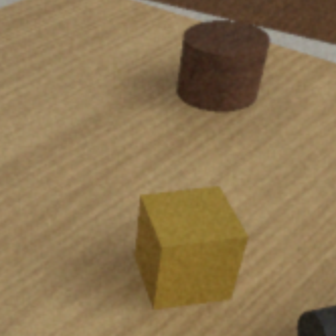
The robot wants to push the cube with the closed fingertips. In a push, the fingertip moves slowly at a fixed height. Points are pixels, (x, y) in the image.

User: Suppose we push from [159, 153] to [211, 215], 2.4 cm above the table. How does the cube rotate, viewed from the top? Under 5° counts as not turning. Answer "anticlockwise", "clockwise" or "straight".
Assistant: clockwise
